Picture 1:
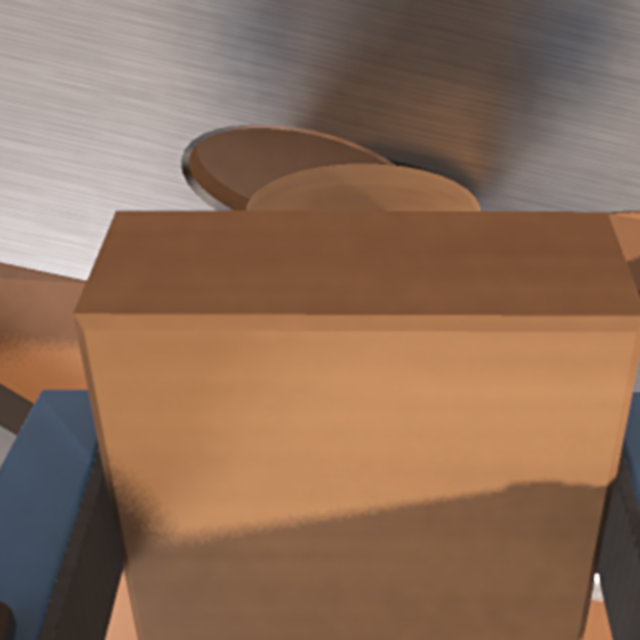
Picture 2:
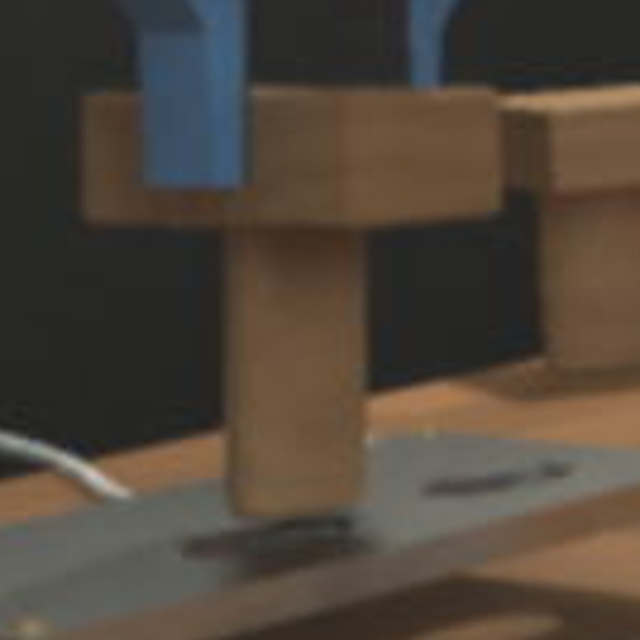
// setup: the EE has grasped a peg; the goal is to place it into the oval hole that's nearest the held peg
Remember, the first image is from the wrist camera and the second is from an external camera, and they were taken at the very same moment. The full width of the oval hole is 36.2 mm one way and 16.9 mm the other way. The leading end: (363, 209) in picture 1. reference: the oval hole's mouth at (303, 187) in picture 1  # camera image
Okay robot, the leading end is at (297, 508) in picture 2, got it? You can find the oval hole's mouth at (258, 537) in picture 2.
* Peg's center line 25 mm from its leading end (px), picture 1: (362, 297)
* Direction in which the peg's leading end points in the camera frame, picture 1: [0.01, -0.60, 0.80]
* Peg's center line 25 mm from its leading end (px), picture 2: (296, 354)
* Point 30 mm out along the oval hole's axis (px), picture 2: (247, 352)
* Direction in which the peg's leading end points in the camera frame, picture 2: [0.01, 1.00, -0.06]
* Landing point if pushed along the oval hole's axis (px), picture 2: (298, 527)
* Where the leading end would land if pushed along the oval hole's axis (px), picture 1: (364, 200)
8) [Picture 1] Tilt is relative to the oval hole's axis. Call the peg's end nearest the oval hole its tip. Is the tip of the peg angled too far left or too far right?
Too far left
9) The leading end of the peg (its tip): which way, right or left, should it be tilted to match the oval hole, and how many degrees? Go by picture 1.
Right, 3.9°
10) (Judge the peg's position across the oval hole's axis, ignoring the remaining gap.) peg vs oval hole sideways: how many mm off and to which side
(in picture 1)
9.7 mm, right
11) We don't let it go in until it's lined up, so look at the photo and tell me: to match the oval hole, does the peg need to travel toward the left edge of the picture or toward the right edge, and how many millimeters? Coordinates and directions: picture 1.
Toward the left edge, 9.7 mm
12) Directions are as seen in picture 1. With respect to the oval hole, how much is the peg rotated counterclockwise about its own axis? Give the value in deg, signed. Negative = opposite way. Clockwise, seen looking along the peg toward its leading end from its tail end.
11.7
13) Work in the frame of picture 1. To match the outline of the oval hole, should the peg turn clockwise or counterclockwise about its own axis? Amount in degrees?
11.7° clockwise
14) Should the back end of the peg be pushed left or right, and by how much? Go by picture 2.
Left, 2.7°
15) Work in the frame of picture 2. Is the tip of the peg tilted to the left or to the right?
The tip is tilted to the left.
